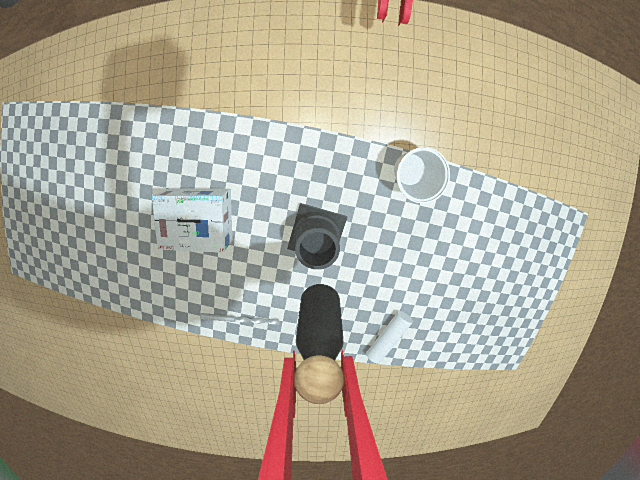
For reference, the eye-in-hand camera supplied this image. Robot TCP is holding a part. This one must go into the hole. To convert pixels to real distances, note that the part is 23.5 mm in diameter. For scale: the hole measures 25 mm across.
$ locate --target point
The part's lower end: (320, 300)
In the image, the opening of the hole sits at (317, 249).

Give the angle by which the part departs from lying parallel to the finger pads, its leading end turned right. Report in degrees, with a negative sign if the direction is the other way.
+2
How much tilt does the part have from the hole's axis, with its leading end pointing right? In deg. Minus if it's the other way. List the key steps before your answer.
Leading end at (320, 300)
50 mm back along its center line: (319, 354)
If it were straight, that would be at (323, 355)
The difference has a component of 3.6 px left
At about 2.16 px/mm, that's 3.6 / 2.16 = 1.7 mm
Its tail end leans asin(1.7 / 50) = 2° that way, so its leading end points right
Final answer: +2
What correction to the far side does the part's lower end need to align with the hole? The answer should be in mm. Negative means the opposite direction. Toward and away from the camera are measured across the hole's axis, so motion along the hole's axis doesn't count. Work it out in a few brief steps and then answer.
Leading end at (320, 300), hole at (317, 249)
Gap along the axis ≈ 38.4 mm
Pushed straight in, it lands at (318, 273)
Its miss has a component of 23.7 px to the far side
Scale that way ≈ 1.32 px/mm
Offset = 23.7 / 1.32 = 18.0 mm
Final answer: -18.0
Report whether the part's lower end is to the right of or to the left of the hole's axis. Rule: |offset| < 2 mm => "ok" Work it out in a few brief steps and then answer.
Leading end at (320, 300), hole at (317, 249)
Gap along the axis ≈ 38.4 mm
Pushed straight in, it lands at (318, 273)
Its miss has a component of 0.2 px right
Scale that way ≈ 1.44 px/mm
Offset = 0.2 / 1.44 = 0.1 mm
Final answer: ok
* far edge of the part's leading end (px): (321, 316)
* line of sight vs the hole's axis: 21°
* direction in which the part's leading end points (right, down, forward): [0.01, -0.34, 0.94]
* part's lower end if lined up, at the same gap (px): (318, 273)
